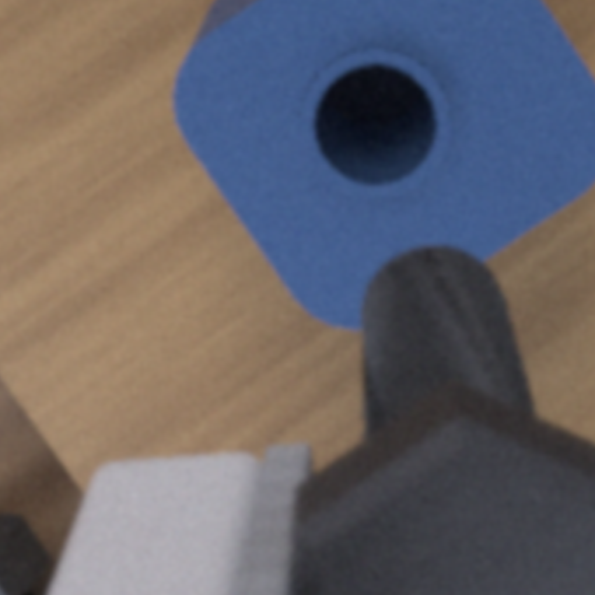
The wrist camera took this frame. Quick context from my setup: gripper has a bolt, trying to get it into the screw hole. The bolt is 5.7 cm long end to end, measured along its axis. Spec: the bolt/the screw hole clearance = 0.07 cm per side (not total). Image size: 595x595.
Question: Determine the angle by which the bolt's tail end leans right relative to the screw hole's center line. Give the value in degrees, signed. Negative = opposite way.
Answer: 0

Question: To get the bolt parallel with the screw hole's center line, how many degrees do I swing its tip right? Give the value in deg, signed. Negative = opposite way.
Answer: 0

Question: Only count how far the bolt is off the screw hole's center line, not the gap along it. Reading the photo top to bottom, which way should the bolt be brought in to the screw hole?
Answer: Toward the top

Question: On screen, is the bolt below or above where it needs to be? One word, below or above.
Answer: below
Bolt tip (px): (434, 314)
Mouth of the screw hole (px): (375, 124)
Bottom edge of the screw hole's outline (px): (375, 185)
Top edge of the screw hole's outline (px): (375, 63)
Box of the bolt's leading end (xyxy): [362, 243, 506, 385]
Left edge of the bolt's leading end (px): (362, 315)
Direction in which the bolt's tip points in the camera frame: [-0.05, -0.08, 1.00]
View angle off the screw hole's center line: 9°

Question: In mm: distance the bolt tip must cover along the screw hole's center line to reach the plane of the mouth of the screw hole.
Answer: Can't tell exactly from nearly end-on: probably 55 to 80 mm. A side view would settle it.
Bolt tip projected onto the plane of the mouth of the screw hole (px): (411, 144)
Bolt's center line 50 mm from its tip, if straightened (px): (468, 567)
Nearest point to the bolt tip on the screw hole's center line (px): (384, 287)
